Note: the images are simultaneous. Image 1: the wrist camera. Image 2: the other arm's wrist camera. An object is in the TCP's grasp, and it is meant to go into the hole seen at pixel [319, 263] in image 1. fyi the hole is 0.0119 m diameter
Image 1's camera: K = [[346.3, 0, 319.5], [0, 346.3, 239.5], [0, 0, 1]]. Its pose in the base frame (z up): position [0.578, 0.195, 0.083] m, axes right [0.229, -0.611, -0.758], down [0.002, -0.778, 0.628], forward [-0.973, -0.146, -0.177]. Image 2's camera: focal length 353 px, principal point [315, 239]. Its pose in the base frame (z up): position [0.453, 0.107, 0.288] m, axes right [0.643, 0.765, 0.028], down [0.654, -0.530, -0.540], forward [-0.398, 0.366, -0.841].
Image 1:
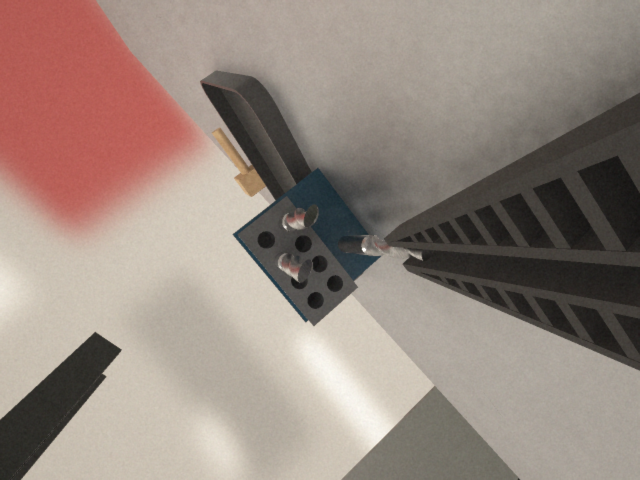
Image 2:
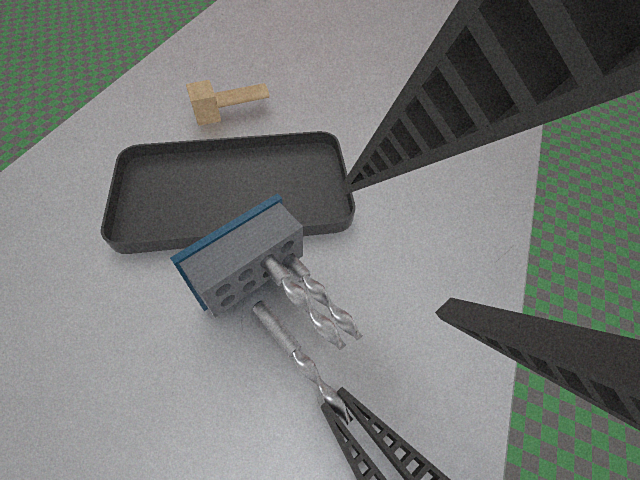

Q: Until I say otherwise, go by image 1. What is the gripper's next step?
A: Shift the object 16 mm down in the image and 14 mm closer to the camera. Then push it straight in.
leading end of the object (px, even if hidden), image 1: [345, 244]
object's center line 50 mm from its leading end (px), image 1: [373, 245]
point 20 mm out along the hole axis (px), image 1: [326, 266]
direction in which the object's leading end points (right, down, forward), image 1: [-0.24, 0.00, 0.97]
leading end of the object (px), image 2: [258, 304]
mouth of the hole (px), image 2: [249, 286]
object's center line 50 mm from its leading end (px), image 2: [298, 355]
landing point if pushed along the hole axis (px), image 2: [252, 297]
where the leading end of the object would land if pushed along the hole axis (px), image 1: [342, 244]
